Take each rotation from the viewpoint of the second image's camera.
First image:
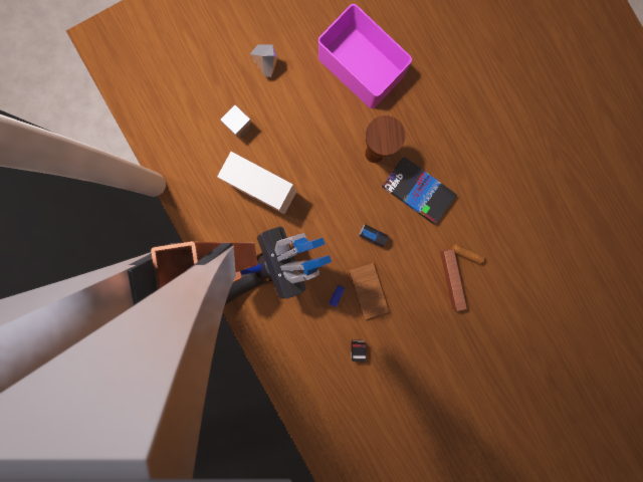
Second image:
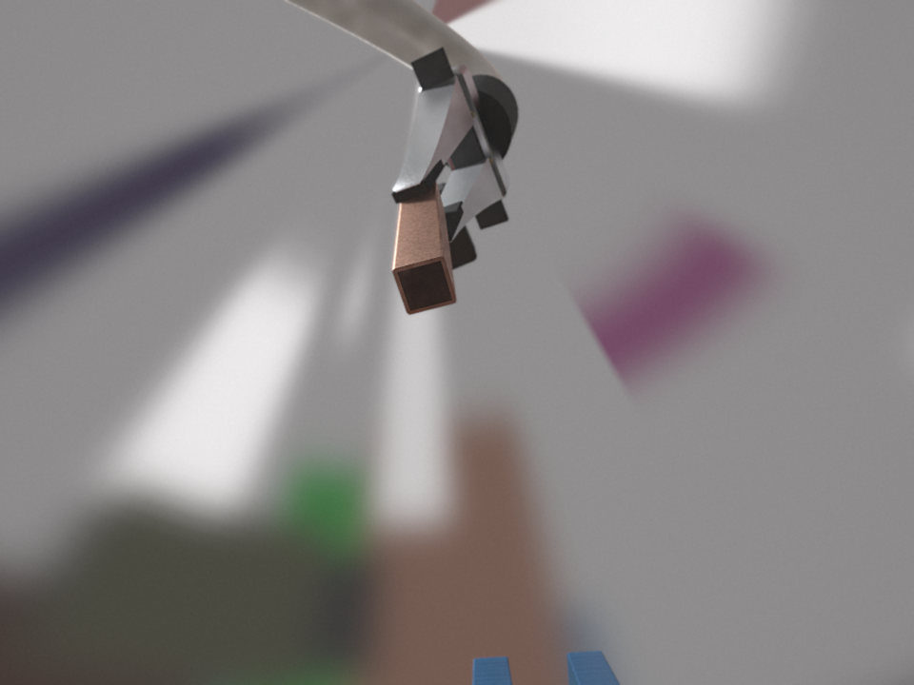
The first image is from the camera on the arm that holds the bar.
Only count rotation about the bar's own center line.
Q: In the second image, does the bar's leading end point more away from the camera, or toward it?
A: toward
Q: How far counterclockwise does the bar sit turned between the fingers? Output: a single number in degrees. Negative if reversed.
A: -9
